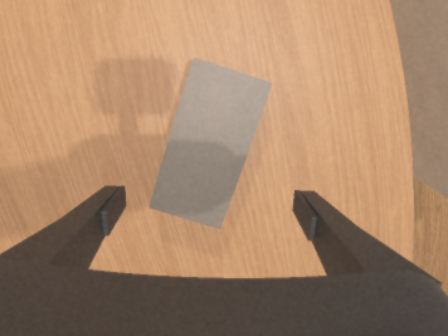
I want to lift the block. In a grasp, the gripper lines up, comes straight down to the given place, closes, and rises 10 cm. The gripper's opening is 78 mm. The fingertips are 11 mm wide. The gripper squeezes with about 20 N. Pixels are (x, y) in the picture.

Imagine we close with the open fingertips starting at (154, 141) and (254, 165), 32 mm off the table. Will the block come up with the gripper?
Yes.
